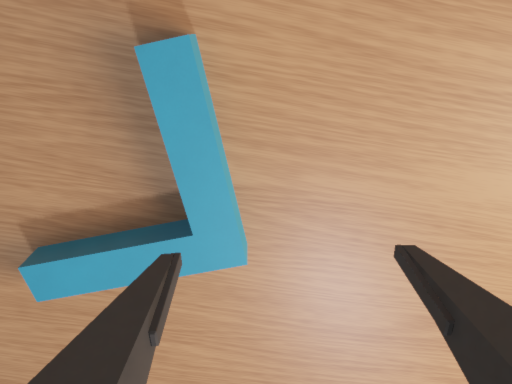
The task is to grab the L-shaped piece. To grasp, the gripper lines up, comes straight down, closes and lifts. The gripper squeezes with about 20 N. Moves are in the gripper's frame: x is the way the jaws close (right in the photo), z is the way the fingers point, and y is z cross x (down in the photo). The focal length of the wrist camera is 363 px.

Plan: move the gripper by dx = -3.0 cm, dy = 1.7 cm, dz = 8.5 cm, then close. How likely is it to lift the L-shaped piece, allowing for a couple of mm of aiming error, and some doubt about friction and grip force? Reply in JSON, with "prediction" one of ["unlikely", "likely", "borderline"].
{"prediction": "likely"}

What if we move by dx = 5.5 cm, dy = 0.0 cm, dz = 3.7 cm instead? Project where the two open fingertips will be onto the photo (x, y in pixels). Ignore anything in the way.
(329, 203) and (494, 197)

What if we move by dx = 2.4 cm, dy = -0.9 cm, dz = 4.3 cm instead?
(252, 179) and (415, 174)

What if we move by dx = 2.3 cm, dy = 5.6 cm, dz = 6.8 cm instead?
(255, 272) and (378, 267)

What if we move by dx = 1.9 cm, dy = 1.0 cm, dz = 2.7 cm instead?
(243, 237) and (413, 231)

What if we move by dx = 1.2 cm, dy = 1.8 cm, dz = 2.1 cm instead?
(226, 264) and (400, 258)

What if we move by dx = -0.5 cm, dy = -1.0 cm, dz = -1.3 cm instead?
(153, 256) and (397, 247)
